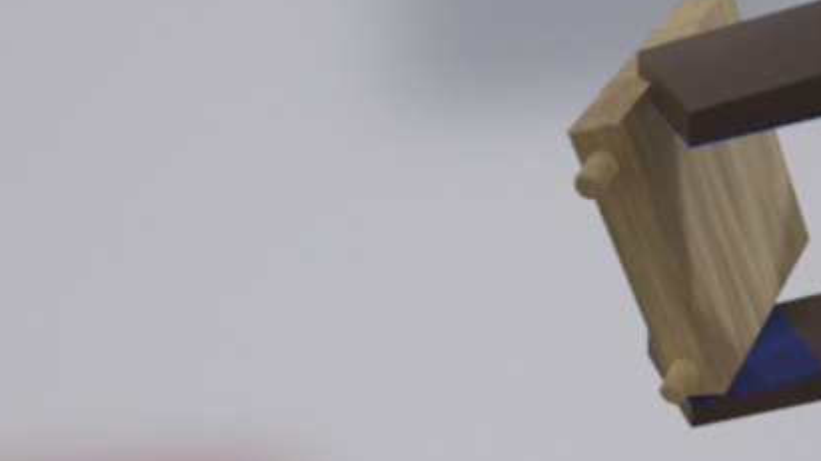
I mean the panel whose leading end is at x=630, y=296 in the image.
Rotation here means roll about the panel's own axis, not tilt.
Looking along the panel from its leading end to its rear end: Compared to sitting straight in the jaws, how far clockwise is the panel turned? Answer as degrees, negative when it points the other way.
-18.9
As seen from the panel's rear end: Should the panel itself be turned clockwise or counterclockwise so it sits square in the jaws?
Counterclockwise
